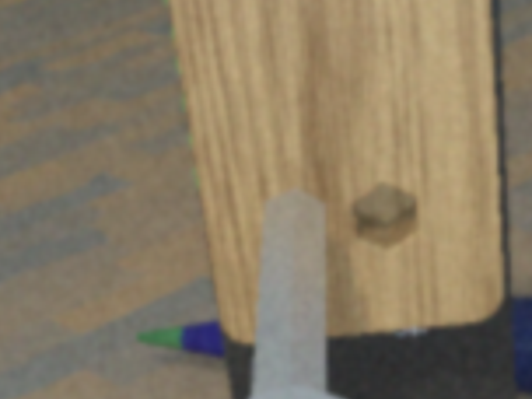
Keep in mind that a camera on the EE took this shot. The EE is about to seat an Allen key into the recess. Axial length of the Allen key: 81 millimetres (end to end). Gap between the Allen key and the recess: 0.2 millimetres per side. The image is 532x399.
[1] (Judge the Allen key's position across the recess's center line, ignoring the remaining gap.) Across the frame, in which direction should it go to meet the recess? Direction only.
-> right
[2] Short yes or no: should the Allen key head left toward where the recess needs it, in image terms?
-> No
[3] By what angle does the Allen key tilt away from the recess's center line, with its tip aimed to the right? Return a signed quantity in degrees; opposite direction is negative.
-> -1.1
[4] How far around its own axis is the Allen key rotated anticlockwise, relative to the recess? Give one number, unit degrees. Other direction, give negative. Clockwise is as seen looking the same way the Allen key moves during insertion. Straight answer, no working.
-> -10.5
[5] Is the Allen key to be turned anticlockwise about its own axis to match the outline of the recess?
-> Yes
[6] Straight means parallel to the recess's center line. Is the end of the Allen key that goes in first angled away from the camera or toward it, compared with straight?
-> toward
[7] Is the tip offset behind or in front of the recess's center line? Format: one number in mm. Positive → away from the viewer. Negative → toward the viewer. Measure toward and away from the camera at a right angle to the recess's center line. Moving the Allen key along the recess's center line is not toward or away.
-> -3
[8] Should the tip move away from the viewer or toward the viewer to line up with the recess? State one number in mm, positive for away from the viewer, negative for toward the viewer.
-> 3
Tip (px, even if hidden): (293, 216)
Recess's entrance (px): (385, 219)
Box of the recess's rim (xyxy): [353, 187, 417, 250]
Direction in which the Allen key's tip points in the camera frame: [0.09, -0.65, 0.75]
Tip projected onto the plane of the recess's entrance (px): (295, 195)
